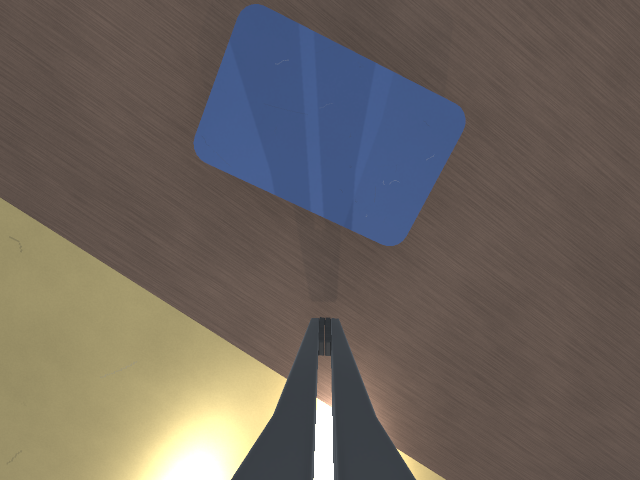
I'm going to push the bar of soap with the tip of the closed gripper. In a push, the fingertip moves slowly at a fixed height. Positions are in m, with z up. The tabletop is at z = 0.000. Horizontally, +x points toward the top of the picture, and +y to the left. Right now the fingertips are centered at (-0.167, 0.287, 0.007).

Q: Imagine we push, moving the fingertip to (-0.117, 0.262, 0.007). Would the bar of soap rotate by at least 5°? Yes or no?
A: Yes
